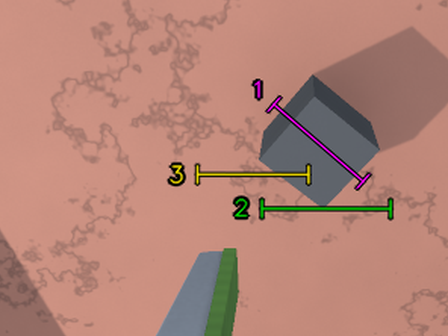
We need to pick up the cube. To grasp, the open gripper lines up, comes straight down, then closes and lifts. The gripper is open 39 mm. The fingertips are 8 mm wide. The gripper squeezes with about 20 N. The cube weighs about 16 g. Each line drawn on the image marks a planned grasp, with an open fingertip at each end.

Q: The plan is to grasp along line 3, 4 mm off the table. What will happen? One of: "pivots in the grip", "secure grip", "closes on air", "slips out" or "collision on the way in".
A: collision on the way in
